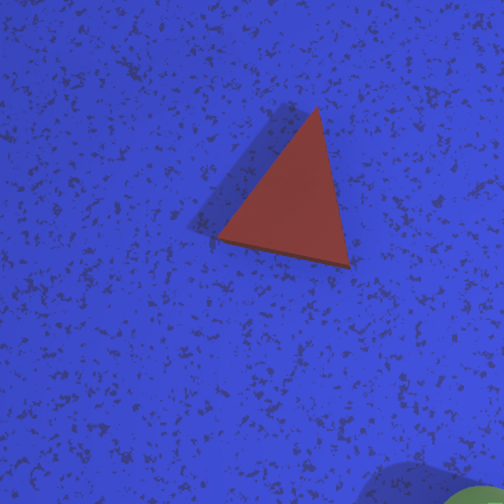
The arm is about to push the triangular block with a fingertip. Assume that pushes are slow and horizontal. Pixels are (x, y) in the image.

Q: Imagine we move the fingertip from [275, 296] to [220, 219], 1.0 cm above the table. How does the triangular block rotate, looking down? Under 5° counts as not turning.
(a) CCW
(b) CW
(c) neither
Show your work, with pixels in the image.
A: In the image, it goes mostly up.
The center of mass is at [297, 205].
The push's line passes left of the center of mass.
Pushing up, left of the center of mass, turns it clockwise.
Answer: b
